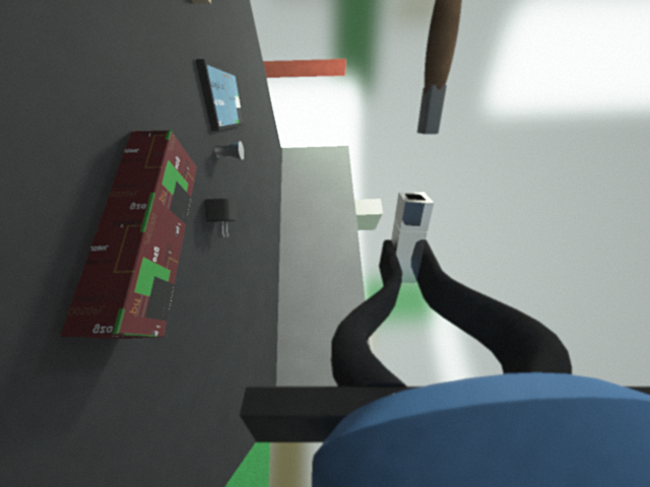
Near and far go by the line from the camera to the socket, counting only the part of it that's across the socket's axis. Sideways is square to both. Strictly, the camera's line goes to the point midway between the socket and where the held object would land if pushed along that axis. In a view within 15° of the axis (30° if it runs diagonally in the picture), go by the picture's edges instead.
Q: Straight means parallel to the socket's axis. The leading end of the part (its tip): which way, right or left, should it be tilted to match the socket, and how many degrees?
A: Left, 2°
